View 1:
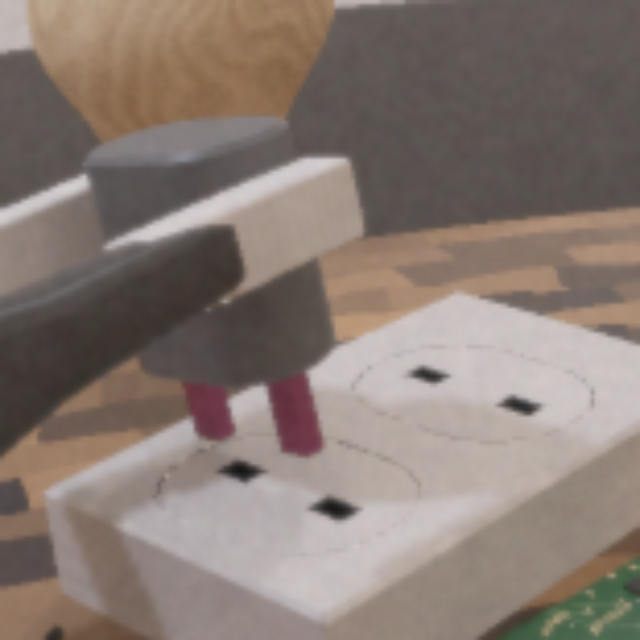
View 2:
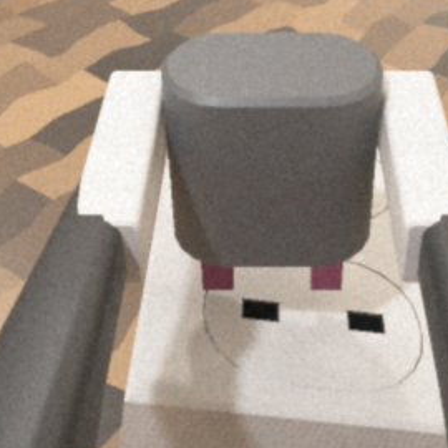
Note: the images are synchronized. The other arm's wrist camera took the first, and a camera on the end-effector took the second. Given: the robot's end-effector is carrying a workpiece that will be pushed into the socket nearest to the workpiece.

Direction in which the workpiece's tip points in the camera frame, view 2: [0.00, 0.84, 0.54]

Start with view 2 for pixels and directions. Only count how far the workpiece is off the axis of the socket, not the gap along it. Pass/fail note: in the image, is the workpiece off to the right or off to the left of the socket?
Off to the left

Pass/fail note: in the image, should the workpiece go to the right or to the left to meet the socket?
To the right
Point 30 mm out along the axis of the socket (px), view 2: [342, 202]
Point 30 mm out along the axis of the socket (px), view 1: [272, 320]
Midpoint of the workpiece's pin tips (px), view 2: [272, 284]
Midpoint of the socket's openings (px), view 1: [287, 489]
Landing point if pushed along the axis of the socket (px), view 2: [268, 299]
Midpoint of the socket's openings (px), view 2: [313, 316]

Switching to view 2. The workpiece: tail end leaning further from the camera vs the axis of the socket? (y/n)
No

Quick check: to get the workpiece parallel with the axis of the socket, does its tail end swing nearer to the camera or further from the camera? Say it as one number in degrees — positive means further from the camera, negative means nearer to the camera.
5
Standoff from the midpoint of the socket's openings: 0.0043 m
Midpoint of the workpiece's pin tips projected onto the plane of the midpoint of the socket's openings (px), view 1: [261, 466]
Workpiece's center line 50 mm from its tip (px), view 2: [272, 82]
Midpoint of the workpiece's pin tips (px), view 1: [259, 444]
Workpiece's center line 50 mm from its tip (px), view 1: [187, 160]
